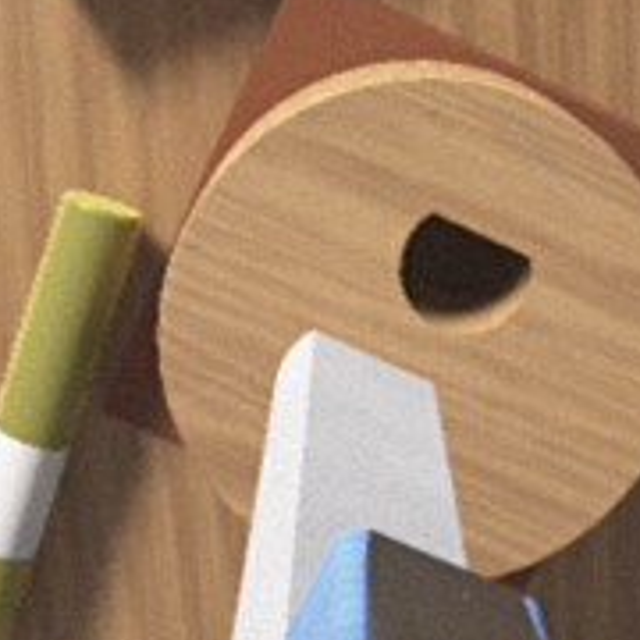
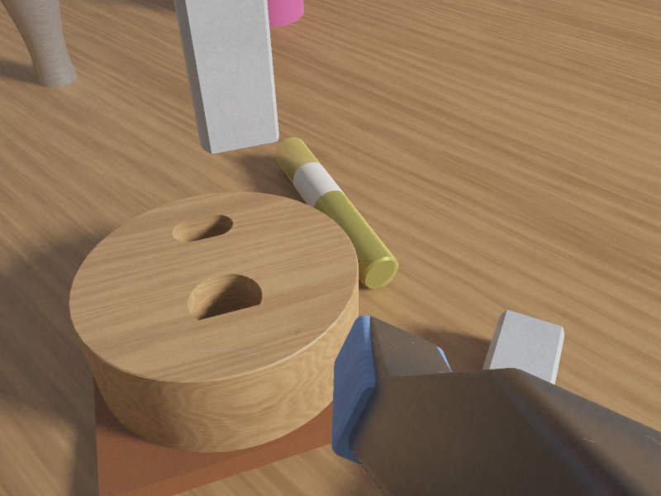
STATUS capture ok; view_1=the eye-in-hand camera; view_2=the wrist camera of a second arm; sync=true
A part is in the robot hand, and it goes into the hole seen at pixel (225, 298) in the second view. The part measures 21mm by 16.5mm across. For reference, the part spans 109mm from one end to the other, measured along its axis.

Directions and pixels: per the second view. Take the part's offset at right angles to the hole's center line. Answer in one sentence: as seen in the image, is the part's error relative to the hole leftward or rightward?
Its error is rightward.
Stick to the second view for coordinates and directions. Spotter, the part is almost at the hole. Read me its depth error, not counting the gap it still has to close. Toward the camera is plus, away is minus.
-16 mm
